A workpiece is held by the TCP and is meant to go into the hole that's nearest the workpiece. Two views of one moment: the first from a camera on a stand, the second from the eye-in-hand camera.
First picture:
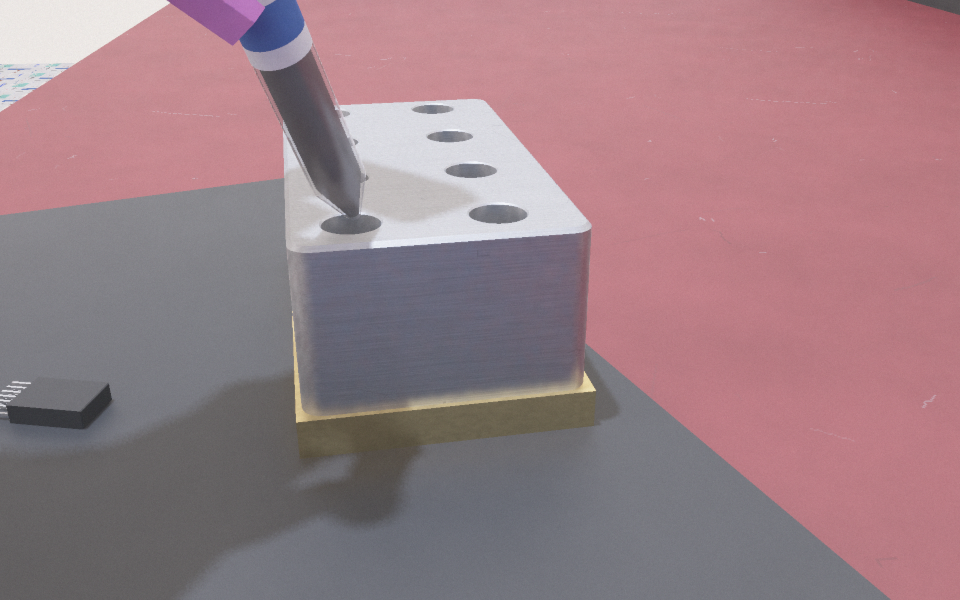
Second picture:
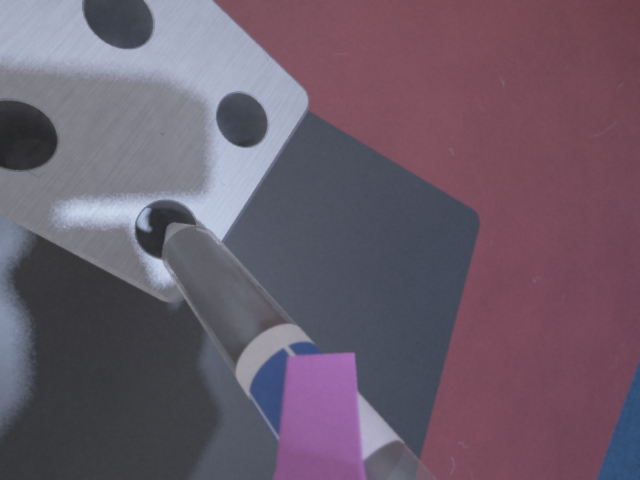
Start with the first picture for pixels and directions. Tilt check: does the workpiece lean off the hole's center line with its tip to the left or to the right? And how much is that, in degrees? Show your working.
Tip at (354, 215)
50 mm back along its center line: (285, 59)
If it were straight, that would be at (342, 17)
The difference has a component of 57.5 px to the left
At about 4.41 px/mm, that's 57.5 / 4.41 = 13.0 mm
Its tail end leans asin(13.0 / 50) = 15° that way, so its tip points to the right
=> 15° right
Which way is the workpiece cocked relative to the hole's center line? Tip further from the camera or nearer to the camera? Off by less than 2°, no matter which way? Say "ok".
Further
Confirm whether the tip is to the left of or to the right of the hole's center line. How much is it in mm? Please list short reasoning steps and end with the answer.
Tip at (354, 215), hole at (351, 222)
Gap along the axis ≈ 2.3 mm
Pushed straight in, it lands at (354, 223)
Its miss has a component of 3.6 px to the right
Scale that way ≈ 3.84 px/mm
Offset = 3.6 / 3.84 = 0.9 mm
=> 0.9 mm right
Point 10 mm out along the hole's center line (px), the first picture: (348, 186)
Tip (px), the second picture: (173, 228)
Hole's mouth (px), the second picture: (167, 230)
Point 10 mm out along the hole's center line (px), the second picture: (175, 230)
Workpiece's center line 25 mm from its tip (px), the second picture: (210, 277)
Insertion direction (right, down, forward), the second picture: [-0.51, -0.03, 0.86]
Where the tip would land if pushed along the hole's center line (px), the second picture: (171, 228)
